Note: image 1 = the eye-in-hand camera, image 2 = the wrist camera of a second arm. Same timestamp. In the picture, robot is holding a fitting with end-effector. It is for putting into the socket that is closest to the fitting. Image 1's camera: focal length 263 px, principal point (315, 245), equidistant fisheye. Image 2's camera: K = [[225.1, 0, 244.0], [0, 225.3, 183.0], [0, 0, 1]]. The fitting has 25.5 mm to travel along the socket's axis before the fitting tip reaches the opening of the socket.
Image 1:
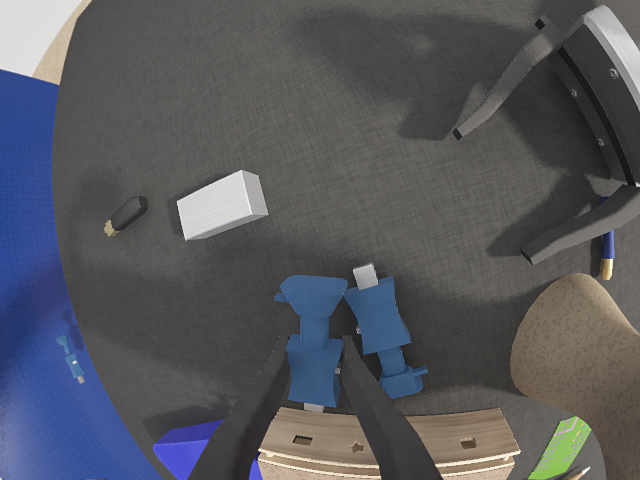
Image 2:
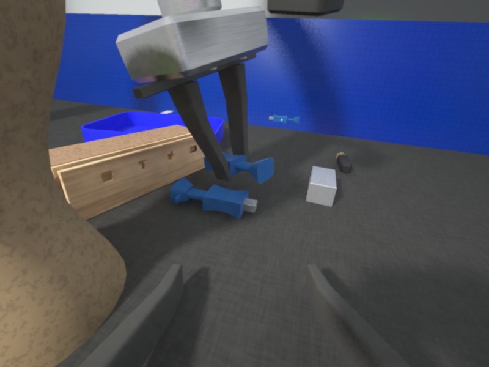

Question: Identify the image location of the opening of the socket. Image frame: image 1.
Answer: (302, 440)
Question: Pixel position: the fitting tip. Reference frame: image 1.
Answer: (314, 407)
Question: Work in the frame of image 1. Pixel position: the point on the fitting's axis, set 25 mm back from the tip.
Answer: (314, 374)
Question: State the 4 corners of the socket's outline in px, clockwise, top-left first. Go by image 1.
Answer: (295, 435), (312, 437), (309, 445), (292, 442)
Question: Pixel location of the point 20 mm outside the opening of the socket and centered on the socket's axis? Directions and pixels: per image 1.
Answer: (299, 416)
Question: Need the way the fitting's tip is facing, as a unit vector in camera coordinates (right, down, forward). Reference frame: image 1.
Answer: [0.00, 0.97, 0.23]
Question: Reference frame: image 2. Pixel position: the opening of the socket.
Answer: (193, 148)
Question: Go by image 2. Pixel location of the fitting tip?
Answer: (206, 159)
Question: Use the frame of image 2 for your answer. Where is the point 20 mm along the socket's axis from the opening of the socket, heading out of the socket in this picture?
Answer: (207, 153)
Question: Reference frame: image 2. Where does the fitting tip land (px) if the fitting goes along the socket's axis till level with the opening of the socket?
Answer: (188, 153)
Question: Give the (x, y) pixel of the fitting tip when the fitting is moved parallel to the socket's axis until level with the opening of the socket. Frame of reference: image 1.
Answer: (317, 438)
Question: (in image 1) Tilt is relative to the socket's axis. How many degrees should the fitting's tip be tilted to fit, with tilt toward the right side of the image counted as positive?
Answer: 2°
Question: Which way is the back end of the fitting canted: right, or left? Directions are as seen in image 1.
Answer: It's canted right.
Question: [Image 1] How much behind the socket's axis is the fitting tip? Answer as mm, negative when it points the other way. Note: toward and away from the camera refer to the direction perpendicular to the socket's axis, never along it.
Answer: 0.8
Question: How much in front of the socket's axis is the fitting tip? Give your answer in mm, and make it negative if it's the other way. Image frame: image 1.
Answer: -0.8
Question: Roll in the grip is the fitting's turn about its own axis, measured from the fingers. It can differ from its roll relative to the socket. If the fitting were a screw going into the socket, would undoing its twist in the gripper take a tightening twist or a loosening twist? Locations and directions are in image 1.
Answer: It would take a loosening twist of 13 degrees.
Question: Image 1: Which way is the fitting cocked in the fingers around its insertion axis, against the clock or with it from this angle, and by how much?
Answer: With the clock, 13°
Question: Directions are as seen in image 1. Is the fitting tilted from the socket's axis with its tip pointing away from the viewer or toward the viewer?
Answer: away
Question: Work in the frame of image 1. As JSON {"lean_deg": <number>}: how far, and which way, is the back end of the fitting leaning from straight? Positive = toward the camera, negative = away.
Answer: {"lean_deg": 9}
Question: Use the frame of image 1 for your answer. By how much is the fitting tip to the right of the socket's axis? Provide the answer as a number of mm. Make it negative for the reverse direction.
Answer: 8.4
